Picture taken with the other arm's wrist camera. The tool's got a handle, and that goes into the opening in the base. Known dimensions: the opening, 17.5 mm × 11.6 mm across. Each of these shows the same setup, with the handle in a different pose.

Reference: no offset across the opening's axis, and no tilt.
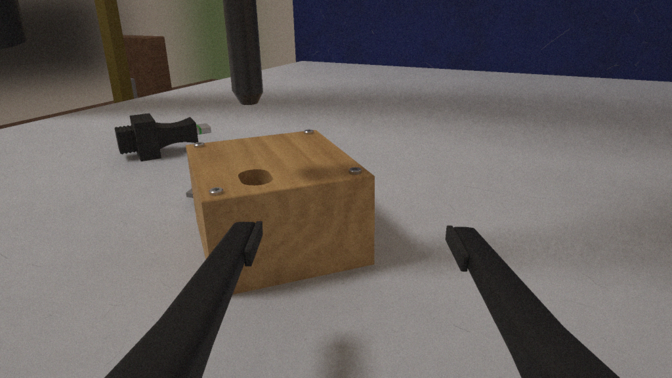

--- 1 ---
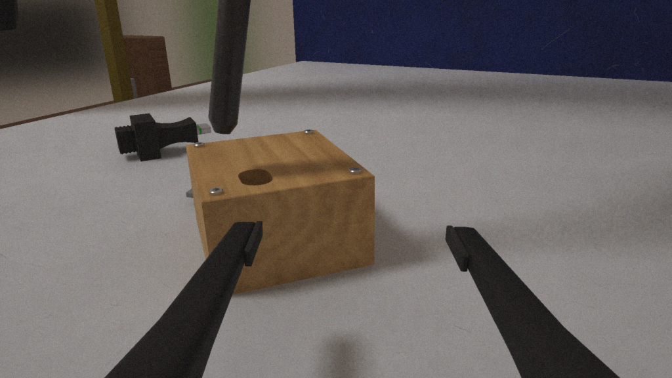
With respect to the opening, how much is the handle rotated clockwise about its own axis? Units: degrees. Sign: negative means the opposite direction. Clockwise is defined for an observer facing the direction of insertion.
0
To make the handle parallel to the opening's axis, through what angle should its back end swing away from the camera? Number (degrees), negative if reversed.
-2
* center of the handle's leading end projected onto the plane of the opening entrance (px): (226, 173)
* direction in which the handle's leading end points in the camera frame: [-0.16, 0.94, 0.29]

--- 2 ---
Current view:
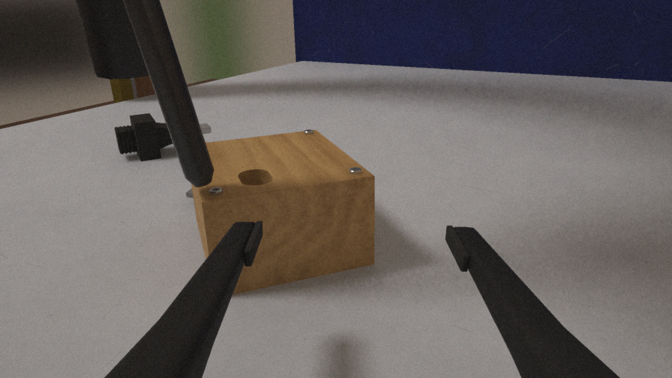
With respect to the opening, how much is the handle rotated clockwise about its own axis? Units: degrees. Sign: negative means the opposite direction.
-3
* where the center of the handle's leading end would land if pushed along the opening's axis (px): (203, 193)
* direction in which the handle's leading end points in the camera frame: [0.20, 0.90, 0.37]

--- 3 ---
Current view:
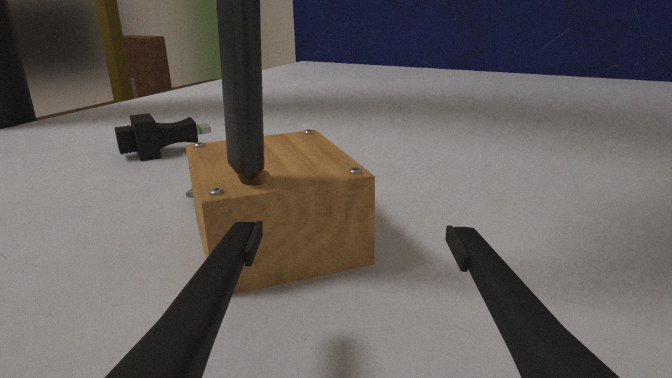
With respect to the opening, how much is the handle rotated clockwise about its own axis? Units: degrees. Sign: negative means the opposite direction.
-22
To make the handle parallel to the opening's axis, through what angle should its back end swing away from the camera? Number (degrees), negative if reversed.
10
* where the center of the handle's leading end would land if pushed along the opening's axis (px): (247, 182)
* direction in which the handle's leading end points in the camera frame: [-0.05, 0.86, 0.51]

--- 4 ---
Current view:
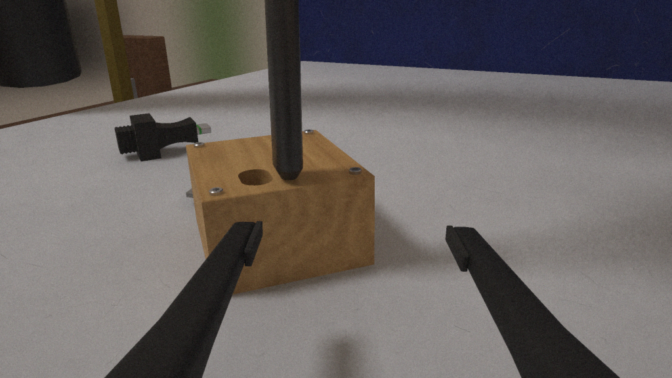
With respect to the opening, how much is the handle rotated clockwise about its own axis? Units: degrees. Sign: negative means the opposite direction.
2
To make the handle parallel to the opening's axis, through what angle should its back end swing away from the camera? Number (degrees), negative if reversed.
-1
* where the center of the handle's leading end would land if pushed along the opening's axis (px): (288, 179)
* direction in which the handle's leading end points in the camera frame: [0.00, 0.94, 0.35]

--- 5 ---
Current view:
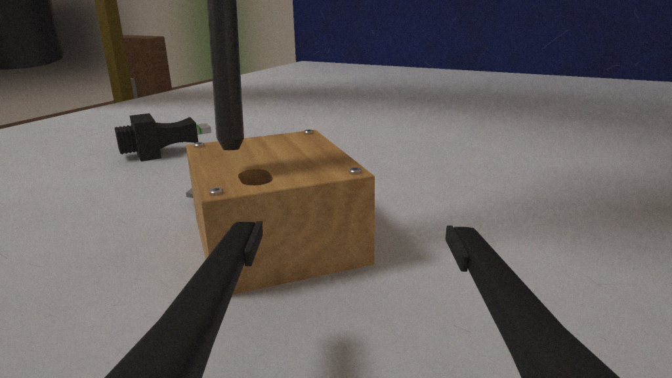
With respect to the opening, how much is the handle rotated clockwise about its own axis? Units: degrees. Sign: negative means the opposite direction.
3
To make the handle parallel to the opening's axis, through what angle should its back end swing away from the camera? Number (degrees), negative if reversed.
-10
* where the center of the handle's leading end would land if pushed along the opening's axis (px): (233, 173)
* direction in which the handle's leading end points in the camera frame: [0.02, 0.98, 0.21]

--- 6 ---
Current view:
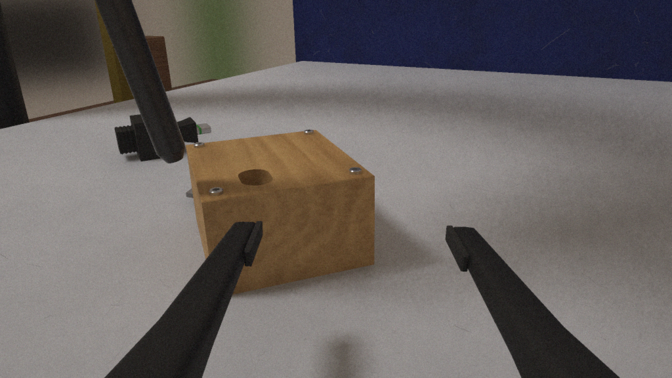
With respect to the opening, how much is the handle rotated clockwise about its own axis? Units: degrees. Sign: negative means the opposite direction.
-1
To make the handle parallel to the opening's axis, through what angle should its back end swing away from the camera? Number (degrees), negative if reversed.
1
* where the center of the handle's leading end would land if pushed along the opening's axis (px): (179, 188)
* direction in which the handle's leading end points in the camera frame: [0.21, 0.88, 0.43]

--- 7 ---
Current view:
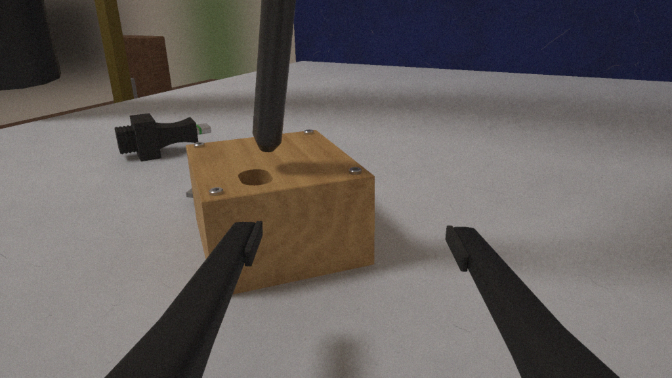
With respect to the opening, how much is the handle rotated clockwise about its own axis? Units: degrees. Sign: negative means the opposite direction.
1
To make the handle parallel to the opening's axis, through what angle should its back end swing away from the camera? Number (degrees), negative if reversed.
11
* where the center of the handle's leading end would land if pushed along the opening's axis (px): (267, 168)
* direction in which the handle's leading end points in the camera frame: [-0.15, 0.85, 0.51]
